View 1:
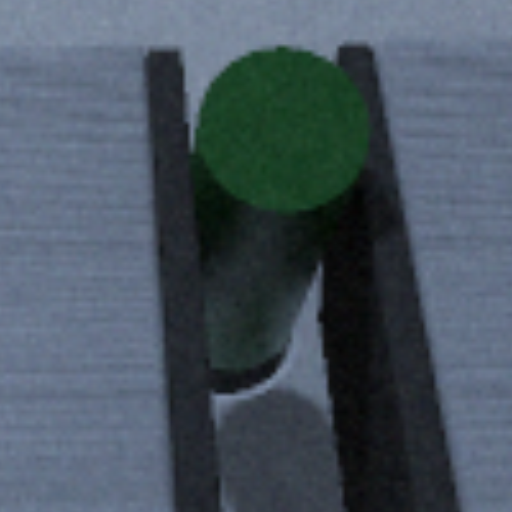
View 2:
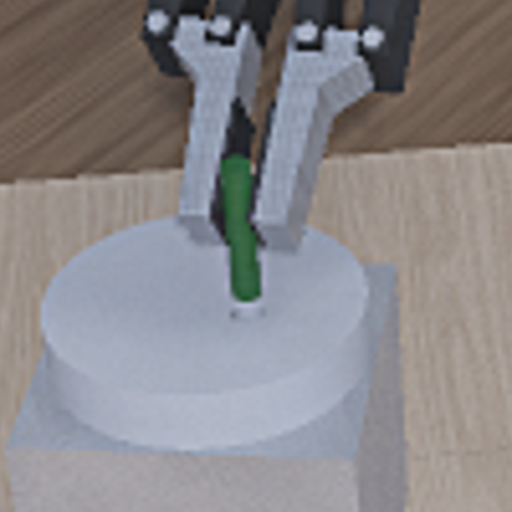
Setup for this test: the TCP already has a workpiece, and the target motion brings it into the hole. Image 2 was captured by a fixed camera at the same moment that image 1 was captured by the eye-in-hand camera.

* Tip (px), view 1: (230, 306)
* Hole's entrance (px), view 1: (225, 325)
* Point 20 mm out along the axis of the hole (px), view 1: (250, 240)
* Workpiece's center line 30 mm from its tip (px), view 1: (275, 155)
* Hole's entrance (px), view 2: (248, 311)
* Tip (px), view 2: (247, 293)
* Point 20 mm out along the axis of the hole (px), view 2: (242, 237)
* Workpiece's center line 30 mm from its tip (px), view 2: (236, 180)
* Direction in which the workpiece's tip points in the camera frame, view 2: [0.03, 0.84, 0.55]
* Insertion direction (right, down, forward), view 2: [0.03, 0.84, 0.55]
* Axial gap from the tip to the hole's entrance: 5 mm
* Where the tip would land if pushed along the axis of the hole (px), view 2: (248, 311)
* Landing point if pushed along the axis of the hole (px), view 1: (225, 325)

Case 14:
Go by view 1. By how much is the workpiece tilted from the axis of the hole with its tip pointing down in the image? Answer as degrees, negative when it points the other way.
0

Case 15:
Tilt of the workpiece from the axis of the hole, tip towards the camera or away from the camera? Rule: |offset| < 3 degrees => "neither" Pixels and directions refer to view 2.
neither
